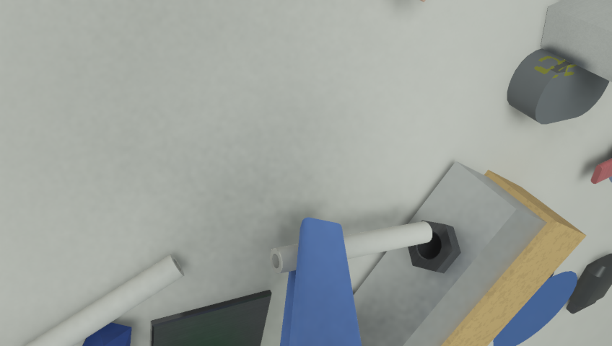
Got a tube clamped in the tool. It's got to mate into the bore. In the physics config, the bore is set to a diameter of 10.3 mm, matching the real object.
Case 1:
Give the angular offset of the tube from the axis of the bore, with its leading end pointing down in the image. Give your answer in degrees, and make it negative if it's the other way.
-20
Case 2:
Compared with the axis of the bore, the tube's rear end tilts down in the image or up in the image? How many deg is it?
20° down
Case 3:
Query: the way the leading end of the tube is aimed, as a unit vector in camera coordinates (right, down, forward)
[0.85, -0.08, 0.52]
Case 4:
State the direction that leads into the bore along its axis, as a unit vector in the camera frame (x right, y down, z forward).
[0.70, 0.24, 0.67]
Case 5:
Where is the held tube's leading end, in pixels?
(424, 232)
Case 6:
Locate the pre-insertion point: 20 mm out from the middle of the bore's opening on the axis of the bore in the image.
(397, 237)
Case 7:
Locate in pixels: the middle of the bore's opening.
(428, 245)
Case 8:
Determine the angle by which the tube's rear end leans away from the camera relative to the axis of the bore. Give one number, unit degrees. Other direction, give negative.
10
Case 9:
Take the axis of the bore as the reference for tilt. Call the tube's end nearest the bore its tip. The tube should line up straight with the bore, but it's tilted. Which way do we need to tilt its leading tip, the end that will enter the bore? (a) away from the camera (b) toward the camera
a
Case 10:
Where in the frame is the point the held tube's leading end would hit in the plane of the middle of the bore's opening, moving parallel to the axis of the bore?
(435, 235)
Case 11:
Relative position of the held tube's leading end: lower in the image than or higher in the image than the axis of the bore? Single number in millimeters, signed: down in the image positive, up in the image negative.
-4.4
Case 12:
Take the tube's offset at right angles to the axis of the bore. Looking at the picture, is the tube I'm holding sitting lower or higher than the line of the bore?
higher
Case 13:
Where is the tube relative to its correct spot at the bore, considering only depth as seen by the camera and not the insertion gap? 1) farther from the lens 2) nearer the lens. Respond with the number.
2
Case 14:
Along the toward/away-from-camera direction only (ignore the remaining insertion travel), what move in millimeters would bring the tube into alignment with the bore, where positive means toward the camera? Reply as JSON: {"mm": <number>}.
{"mm": -2.0}
